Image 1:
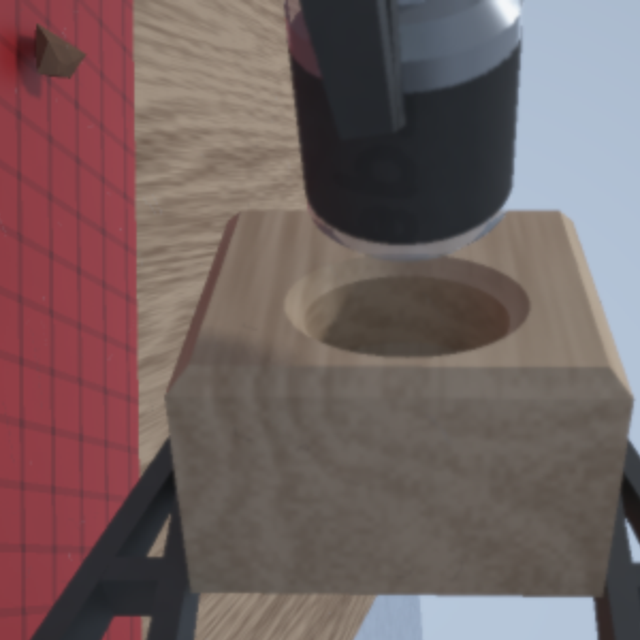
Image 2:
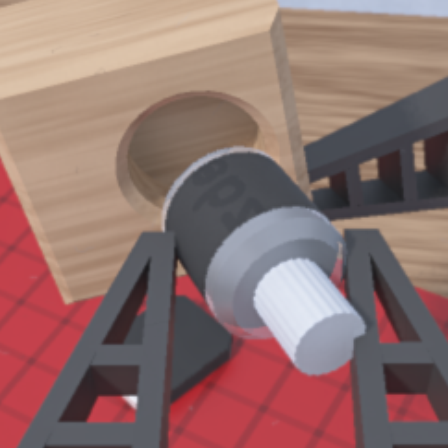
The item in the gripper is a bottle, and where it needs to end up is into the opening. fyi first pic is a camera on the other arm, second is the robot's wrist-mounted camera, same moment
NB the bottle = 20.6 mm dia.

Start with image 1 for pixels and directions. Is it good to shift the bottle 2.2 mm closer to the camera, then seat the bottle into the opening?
No. That move goes the wrong way. Swing the bottle's tail end 2 deg right and 16 deg farther from the camera, pivoting on its leading end. Move the bottle 2.2 mm farther from the camera. Then slide it straight in.
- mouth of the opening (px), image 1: (406, 300)
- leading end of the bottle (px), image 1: (409, 209)
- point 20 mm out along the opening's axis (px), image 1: (409, 111)
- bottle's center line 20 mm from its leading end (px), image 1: (403, 14)
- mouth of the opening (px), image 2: (198, 165)
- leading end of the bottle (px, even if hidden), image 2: (219, 200)
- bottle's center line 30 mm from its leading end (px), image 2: (310, 318)
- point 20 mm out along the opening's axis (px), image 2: (213, 239)
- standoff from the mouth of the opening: 11.0 mm
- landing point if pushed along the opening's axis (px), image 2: (211, 161)
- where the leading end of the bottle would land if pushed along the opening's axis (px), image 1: (407, 309)
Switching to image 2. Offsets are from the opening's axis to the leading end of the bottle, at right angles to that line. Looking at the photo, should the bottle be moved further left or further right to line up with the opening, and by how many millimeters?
Further left, 2.2 mm
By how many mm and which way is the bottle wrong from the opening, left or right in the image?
2.2 mm right
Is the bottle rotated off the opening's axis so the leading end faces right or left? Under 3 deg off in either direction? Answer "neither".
left
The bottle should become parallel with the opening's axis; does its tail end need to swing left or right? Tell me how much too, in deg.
left, 16 deg
